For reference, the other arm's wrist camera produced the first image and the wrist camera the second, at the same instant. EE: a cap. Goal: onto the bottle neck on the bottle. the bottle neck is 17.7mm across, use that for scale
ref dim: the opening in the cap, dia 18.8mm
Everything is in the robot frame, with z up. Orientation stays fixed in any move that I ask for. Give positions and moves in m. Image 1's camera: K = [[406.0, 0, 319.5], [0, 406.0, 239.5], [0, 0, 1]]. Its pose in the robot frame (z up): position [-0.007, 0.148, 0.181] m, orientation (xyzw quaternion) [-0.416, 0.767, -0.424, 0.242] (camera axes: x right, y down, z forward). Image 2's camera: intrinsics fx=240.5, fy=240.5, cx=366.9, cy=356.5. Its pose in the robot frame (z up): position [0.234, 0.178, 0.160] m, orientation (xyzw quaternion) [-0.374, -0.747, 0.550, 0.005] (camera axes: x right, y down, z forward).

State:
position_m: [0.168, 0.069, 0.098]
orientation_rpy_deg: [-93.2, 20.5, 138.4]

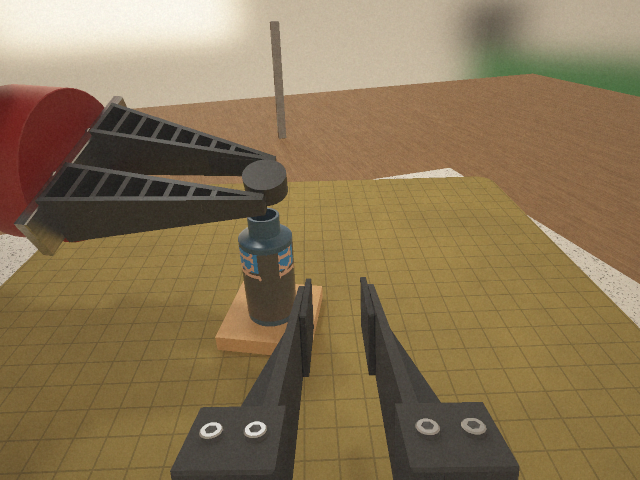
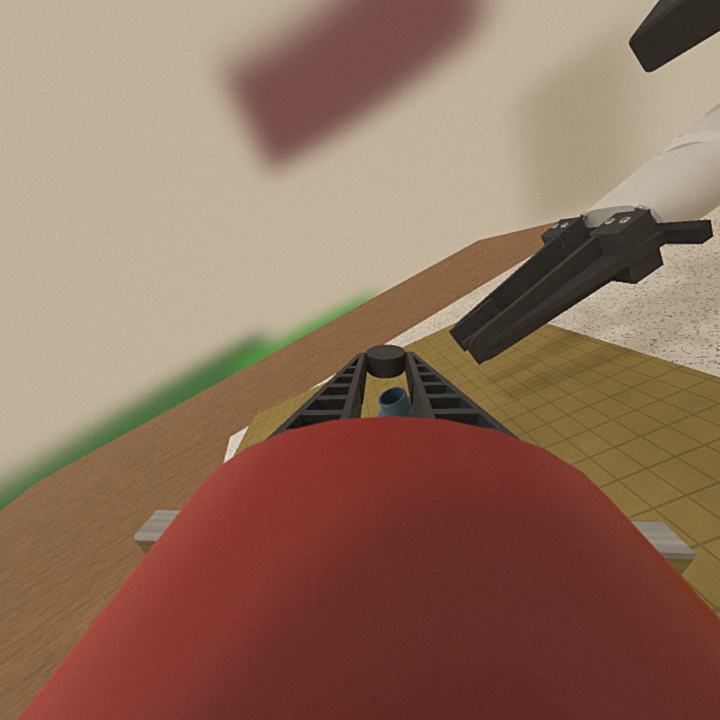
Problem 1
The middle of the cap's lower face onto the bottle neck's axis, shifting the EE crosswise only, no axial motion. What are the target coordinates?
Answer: [0.173, 0.070, 0.098]
